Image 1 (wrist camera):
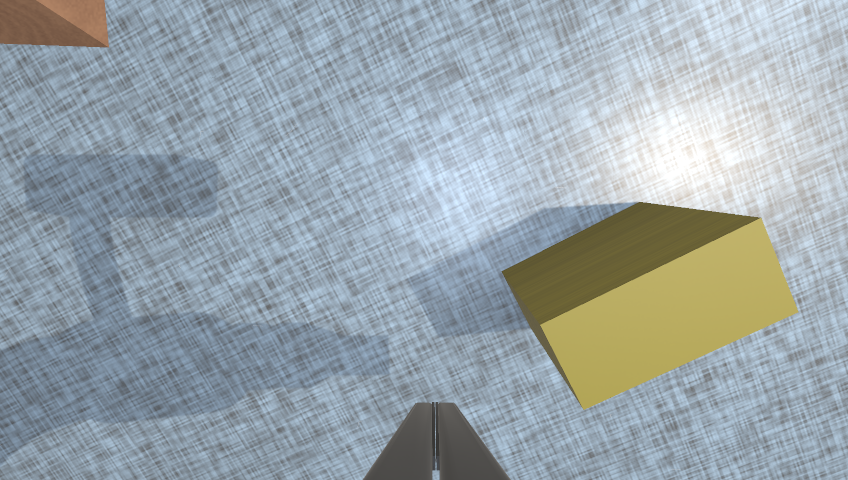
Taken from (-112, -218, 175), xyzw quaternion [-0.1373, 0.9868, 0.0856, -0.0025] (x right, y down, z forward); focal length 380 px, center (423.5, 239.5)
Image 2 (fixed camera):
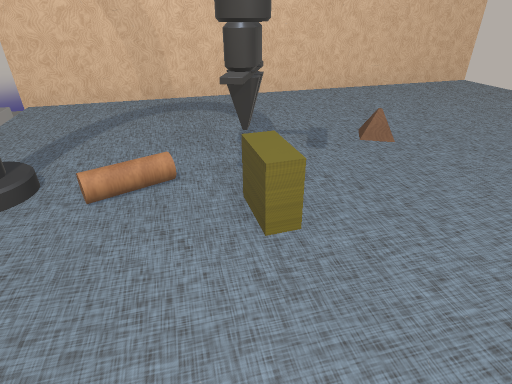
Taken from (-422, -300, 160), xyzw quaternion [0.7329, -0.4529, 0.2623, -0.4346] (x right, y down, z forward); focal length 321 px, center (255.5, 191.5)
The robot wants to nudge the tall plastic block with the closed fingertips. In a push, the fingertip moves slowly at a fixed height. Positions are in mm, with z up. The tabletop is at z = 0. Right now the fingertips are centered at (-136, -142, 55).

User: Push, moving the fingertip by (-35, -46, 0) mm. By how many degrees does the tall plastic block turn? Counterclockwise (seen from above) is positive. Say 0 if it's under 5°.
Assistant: -10
